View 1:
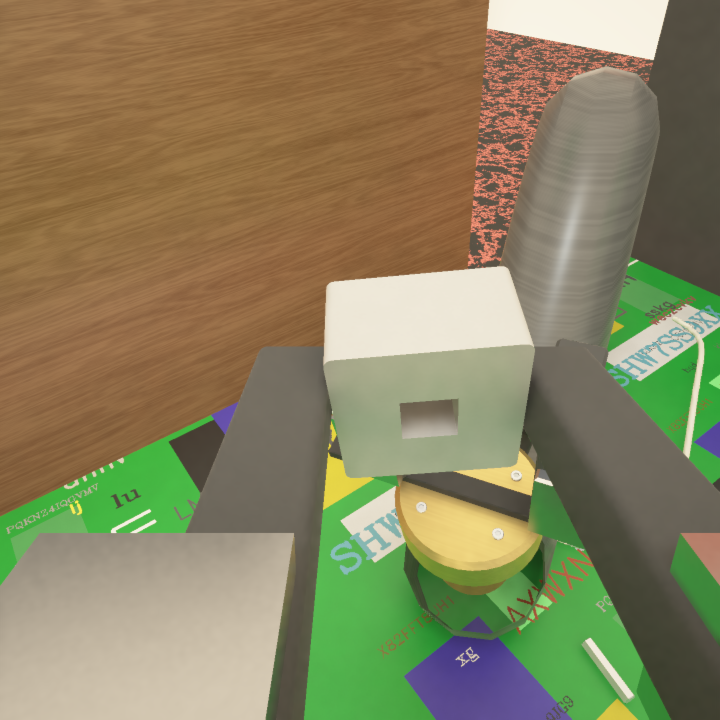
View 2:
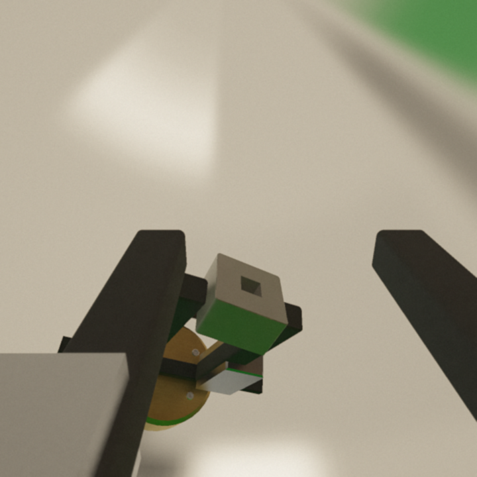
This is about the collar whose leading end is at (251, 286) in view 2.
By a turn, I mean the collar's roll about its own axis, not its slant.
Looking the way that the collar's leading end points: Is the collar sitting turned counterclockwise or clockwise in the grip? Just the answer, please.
Counterclockwise
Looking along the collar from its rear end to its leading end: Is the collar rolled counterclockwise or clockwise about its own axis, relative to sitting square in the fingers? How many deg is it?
Counterclockwise, 5.8 degrees
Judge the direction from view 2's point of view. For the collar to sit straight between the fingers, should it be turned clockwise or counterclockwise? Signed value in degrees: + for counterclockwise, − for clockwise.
5.8
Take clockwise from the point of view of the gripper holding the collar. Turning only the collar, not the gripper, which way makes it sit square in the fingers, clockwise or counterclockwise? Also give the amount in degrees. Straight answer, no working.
Clockwise, 5.8 degrees
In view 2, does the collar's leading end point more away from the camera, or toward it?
Toward
